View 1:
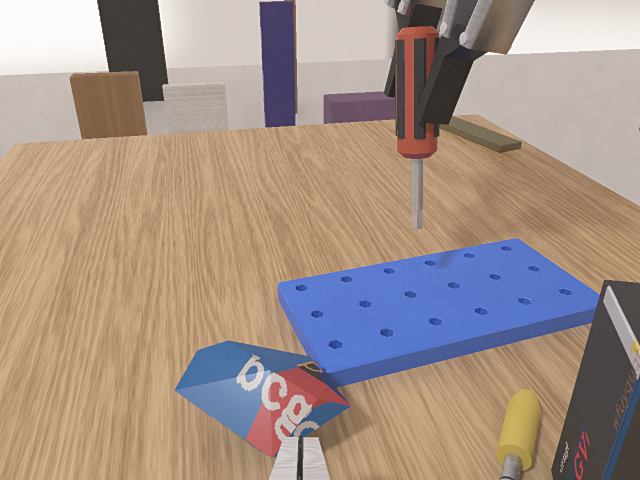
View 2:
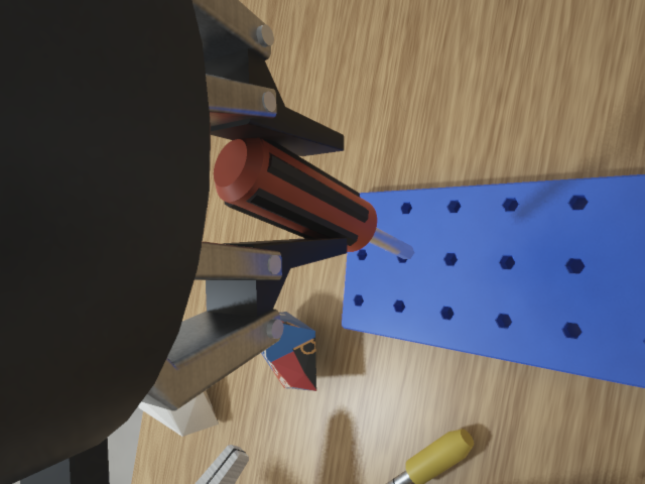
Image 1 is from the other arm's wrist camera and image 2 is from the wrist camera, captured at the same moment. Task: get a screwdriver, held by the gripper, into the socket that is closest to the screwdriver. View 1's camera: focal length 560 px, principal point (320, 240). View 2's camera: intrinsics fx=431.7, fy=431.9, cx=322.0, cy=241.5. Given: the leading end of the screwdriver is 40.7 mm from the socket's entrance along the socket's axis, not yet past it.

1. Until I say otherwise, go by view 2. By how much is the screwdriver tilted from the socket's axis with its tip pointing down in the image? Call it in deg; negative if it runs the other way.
9.8
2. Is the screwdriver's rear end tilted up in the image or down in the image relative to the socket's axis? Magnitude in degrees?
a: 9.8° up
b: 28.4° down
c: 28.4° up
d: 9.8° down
a
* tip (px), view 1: (416, 227)
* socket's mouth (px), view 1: (410, 294)
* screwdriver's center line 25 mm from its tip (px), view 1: (416, 180)
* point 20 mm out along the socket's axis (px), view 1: (413, 262)
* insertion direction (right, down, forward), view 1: [0.00, 0.88, 0.47]
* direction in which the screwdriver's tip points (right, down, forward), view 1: [0.05, 0.95, 0.32]
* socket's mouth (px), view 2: (450, 259)
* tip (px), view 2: (408, 252)
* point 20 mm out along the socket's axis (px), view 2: (431, 256)
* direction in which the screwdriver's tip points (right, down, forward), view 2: [0.63, 0.26, 0.73]
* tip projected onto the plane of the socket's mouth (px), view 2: (450, 259)
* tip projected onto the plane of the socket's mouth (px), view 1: (410, 294)
